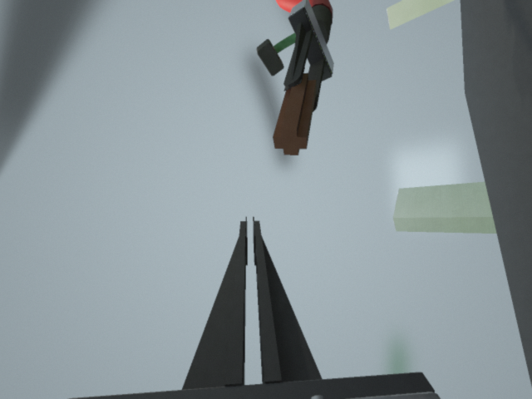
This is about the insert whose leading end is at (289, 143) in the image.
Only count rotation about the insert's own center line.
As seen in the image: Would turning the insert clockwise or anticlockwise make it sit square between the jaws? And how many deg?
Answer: 24.2 degrees anticlockwise

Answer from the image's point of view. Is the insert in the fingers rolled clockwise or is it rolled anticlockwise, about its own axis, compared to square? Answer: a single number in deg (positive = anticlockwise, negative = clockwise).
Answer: -24.2

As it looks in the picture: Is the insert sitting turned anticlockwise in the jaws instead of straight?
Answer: No

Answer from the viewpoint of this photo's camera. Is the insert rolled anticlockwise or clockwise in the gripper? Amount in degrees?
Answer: 24.2 degrees clockwise
